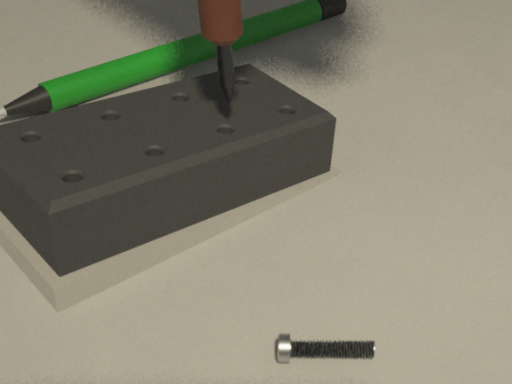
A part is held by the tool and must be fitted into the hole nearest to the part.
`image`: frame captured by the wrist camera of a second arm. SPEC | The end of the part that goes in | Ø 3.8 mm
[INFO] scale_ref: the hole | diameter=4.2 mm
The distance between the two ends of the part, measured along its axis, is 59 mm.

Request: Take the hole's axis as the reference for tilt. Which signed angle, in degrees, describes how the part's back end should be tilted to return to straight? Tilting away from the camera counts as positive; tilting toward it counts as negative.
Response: +5°

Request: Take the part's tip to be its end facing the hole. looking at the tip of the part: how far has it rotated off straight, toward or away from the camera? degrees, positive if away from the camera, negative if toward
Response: +5°

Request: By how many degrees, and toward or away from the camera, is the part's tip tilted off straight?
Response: 5 degrees, away from the camera.

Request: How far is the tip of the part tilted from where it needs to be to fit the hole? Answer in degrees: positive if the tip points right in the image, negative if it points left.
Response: +5°

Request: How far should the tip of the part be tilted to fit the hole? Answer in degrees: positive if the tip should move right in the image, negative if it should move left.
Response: -5°

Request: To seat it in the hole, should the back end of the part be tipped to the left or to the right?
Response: right

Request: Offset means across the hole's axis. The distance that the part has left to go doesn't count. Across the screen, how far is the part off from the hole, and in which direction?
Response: 0.8 mm to the right

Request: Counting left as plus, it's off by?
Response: -0.8 mm
